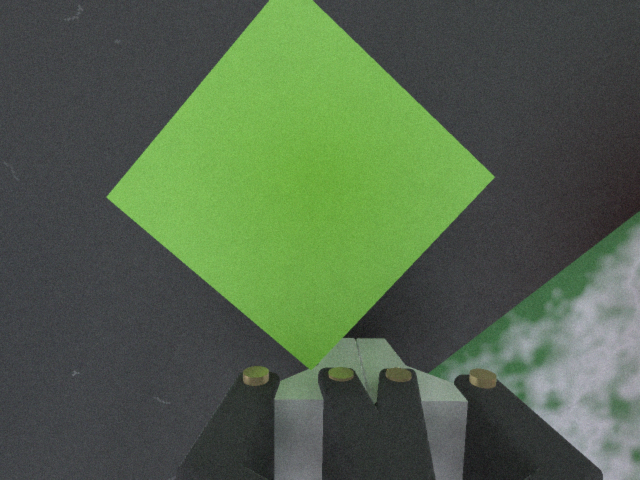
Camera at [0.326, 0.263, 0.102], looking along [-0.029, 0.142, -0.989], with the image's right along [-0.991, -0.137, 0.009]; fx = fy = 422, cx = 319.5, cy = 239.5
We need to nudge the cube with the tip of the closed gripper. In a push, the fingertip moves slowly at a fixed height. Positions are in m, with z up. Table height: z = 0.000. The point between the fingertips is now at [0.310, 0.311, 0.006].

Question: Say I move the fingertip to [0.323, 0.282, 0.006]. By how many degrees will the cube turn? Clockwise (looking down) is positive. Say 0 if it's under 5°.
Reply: 15
